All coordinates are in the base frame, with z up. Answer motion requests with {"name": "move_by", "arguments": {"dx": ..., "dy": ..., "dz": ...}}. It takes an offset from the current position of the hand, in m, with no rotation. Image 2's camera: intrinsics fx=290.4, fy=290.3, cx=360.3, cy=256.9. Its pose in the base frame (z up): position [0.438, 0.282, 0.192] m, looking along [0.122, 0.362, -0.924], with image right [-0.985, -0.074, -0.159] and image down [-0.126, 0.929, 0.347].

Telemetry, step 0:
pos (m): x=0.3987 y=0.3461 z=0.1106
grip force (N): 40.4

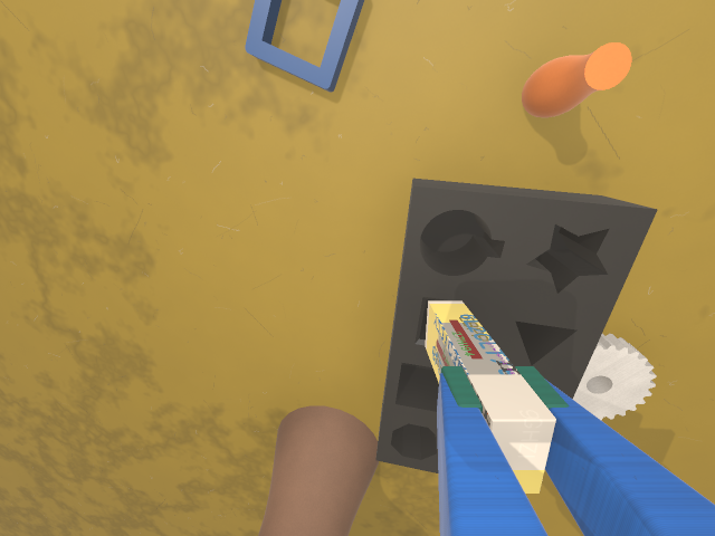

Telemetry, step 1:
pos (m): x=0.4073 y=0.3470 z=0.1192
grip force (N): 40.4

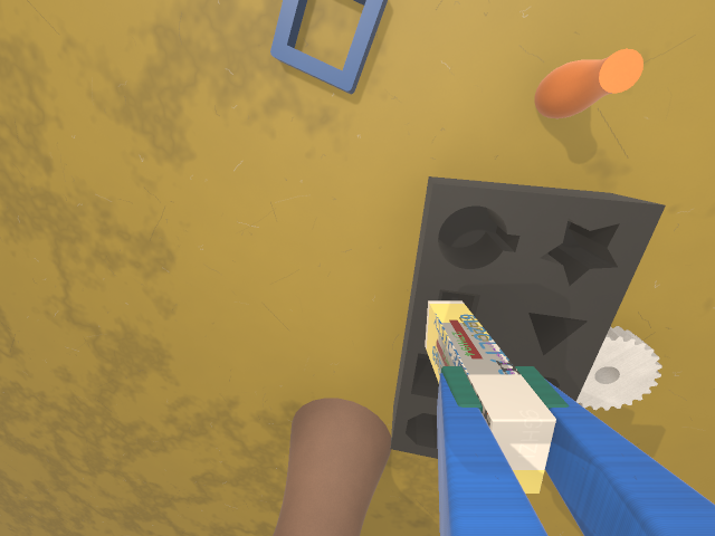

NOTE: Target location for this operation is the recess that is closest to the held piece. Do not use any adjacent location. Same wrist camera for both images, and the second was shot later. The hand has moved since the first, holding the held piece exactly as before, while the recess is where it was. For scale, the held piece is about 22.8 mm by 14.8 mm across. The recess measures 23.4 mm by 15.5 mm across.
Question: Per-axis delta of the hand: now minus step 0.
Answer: x=0.0086 y=0.0009 z=0.0086
